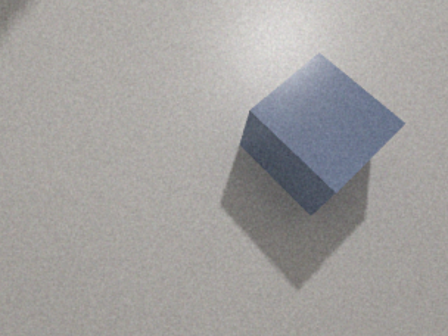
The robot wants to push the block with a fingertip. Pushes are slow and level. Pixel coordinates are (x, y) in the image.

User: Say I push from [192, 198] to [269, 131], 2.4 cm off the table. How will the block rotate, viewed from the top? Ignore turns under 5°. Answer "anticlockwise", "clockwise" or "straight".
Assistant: clockwise
